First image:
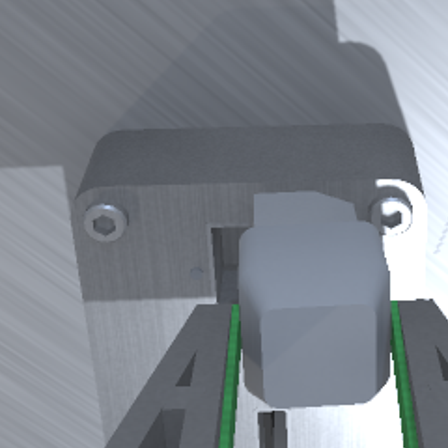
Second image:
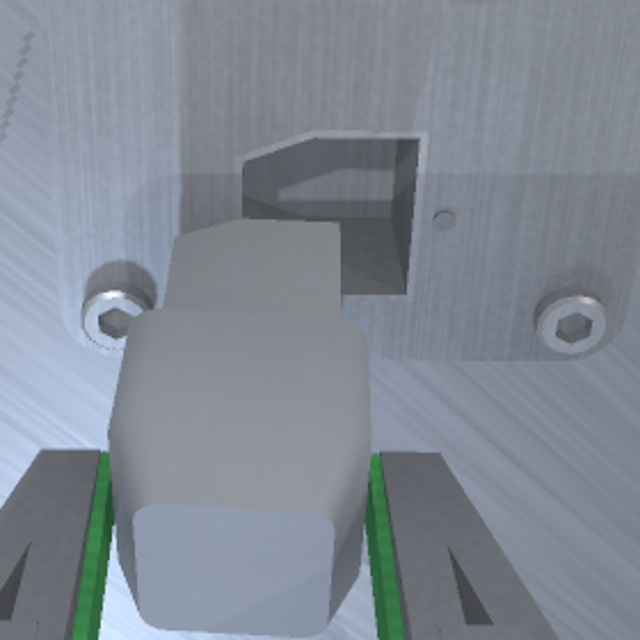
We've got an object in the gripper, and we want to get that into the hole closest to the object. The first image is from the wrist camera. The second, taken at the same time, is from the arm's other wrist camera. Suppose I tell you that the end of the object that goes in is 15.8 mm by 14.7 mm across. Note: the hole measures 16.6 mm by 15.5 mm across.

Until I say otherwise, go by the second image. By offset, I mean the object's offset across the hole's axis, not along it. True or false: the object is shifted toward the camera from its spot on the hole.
False
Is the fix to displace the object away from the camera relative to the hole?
No
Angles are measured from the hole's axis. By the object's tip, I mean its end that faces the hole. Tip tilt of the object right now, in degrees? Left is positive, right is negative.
-3°
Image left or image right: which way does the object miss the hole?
Image left
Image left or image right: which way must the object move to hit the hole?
Image right
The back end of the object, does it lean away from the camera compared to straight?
Yes
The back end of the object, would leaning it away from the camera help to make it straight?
No
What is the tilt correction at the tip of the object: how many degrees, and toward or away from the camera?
6° away from the camera
